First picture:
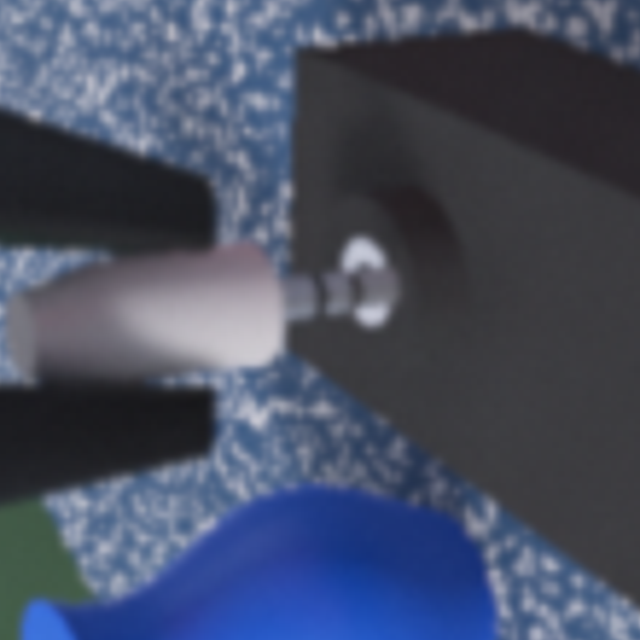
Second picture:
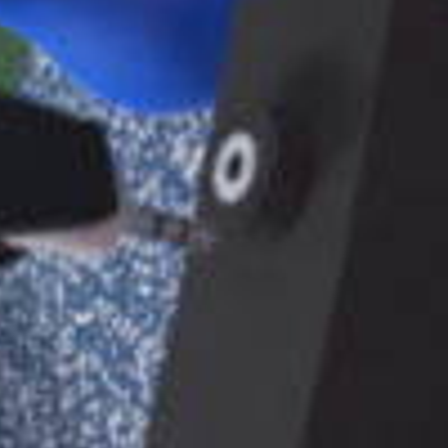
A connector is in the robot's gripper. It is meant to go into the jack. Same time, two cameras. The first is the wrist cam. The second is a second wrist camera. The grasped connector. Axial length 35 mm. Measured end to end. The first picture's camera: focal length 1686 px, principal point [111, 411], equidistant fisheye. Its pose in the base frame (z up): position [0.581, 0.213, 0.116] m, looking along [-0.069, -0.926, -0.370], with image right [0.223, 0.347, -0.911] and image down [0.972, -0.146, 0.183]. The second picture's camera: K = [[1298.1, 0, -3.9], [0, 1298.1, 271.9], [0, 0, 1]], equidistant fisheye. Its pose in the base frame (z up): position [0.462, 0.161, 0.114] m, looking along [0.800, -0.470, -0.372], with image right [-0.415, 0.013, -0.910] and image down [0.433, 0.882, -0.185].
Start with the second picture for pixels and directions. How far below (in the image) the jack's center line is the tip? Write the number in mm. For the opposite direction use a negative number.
9

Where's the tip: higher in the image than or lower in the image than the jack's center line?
Lower

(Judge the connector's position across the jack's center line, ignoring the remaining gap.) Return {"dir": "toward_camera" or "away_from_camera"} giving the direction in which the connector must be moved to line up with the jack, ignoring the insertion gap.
{"dir": "away_from_camera"}

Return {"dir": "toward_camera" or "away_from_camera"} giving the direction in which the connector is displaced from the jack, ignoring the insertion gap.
{"dir": "toward_camera"}
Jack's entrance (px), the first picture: [366, 282]
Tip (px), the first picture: [392, 284]
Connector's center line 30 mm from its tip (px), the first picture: [74, 327]
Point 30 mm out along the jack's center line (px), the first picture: [67, 335]
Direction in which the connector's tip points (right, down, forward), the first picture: [0.91, -0.15, 0.39]
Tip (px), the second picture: [211, 238]
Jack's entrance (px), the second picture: [234, 167]
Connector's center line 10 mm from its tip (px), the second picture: [137, 221]
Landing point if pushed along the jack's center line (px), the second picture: [234, 244]
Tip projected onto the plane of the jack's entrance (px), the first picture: [422, 279]
